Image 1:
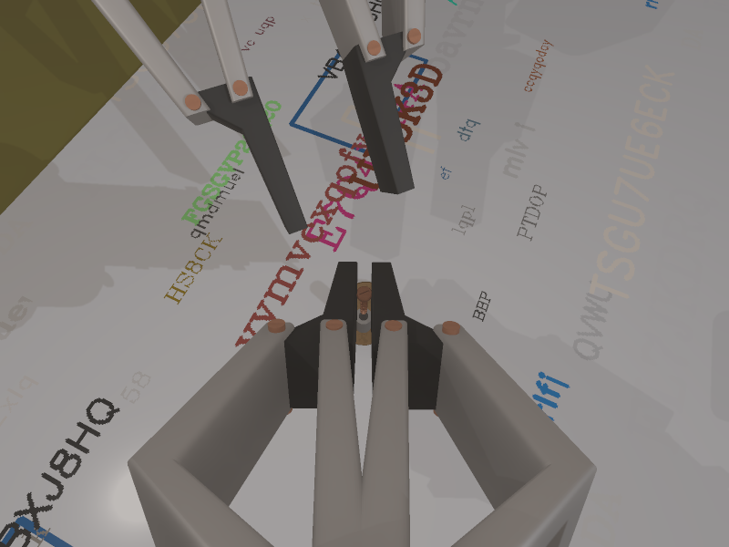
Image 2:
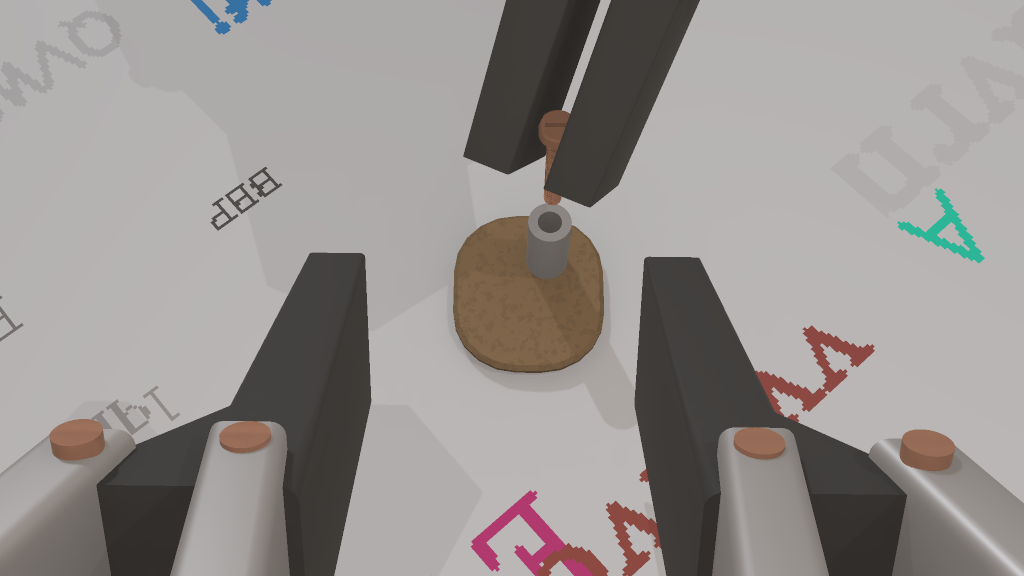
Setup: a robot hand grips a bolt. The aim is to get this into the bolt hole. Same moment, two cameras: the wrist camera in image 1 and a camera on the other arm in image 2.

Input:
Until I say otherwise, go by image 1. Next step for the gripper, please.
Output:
It's lined up and straight, so push it straight in.
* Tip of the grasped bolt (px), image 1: [363, 311]
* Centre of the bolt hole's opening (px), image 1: [363, 315]
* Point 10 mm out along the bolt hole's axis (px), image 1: [363, 308]
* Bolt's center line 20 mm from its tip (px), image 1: [364, 294]
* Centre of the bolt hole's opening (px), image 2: [549, 222]
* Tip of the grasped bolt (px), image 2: [552, 198]
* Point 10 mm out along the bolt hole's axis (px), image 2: [552, 192]
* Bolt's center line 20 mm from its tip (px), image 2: [557, 130]
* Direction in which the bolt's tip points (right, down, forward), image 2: [0.00, 0.43, 0.90]
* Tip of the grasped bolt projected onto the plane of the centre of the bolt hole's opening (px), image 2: [550, 220]
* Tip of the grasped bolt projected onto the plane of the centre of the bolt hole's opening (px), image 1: [363, 316]

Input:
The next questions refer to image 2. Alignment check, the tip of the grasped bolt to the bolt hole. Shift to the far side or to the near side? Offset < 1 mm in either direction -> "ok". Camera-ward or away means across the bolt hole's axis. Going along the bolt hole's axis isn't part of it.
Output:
ok
